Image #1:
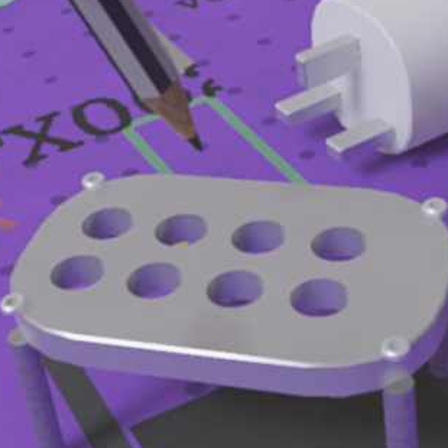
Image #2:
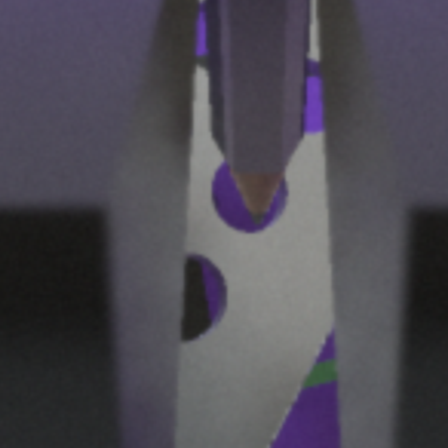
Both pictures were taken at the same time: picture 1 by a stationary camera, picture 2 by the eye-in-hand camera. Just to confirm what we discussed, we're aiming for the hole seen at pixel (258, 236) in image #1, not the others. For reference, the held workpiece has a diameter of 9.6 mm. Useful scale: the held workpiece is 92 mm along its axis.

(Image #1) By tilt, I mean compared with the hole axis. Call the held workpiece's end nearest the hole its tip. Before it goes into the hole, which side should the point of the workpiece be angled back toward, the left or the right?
It should be angled back toward the left.
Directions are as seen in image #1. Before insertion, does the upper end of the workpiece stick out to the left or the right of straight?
left
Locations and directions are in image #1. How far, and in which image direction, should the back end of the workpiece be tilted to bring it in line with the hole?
17° to the right
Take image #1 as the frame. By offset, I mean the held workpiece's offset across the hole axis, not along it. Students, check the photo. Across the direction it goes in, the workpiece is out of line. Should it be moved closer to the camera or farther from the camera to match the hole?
Closer
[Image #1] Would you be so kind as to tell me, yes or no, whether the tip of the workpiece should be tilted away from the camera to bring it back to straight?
No
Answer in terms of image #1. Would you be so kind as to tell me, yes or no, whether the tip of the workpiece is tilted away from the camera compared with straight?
Yes
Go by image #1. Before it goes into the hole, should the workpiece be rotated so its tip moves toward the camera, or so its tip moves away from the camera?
It should be rotated so its tip moves toward the camera.
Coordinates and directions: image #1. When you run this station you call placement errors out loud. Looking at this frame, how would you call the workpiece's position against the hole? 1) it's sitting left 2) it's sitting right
1
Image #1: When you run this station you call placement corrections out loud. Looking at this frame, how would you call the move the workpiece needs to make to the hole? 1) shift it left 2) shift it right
2
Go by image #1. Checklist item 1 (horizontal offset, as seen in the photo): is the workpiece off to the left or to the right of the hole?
Left
